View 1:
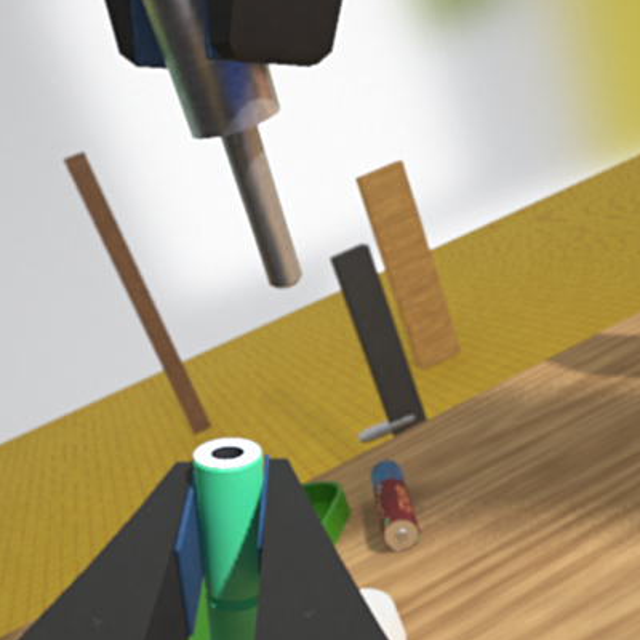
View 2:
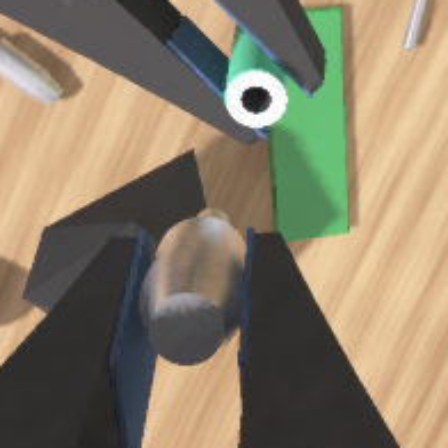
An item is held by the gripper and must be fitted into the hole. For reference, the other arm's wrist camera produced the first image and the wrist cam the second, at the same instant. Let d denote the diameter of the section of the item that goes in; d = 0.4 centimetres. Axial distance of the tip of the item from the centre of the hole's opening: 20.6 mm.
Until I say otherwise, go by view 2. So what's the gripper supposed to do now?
Tilt the item's tail end 19° farther from the camera, pivoting on its tip. Move the item 4 mm right and 7 mm closer to the camera. Then slide it straight in.
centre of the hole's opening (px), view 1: [227, 453]
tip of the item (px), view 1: [287, 282]
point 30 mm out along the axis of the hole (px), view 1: [209, 198]
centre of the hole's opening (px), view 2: [256, 99]
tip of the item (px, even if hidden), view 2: [212, 223]
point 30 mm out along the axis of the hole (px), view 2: [247, 217]
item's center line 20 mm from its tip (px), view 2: [201, 267]
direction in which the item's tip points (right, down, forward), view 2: [-0.06, -0.16, 0.98]
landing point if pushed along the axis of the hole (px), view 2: [223, 143]
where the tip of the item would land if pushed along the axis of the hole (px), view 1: [291, 446]
